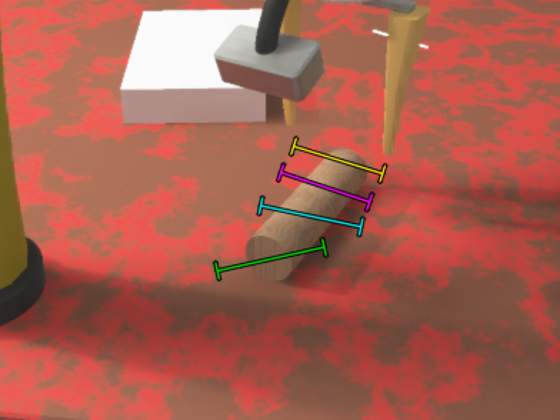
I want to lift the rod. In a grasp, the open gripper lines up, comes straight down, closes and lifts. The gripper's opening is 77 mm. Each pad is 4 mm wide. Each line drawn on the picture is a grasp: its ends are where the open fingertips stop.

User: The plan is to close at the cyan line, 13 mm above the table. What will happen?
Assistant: It's held firmly, and lifts cleanly.
